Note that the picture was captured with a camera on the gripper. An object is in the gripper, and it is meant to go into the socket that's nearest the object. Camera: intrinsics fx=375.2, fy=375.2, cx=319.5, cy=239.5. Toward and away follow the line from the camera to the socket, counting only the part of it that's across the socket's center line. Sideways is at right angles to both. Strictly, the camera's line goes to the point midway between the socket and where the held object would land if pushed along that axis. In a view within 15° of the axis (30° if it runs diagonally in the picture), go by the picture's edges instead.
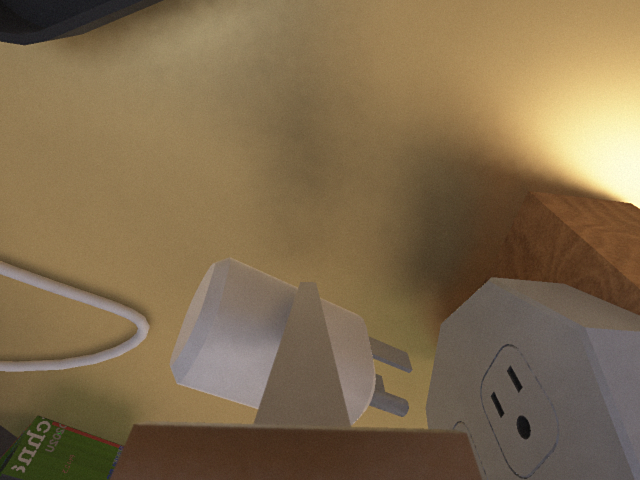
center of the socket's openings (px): [513, 407]
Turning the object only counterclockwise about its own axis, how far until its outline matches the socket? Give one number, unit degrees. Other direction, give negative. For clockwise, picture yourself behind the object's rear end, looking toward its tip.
0
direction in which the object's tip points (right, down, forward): [0.84, 0.43, 0.33]
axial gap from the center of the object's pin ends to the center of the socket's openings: 32.9 mm
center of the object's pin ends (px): [399, 389]
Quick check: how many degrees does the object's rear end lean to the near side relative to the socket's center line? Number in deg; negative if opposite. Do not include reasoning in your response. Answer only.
21
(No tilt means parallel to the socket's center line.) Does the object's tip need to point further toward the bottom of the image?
No
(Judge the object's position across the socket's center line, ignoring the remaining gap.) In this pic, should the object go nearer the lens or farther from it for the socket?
Nearer
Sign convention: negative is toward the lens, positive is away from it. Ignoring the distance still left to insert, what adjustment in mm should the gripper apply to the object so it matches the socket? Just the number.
-3.8
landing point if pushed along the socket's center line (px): [504, 395]
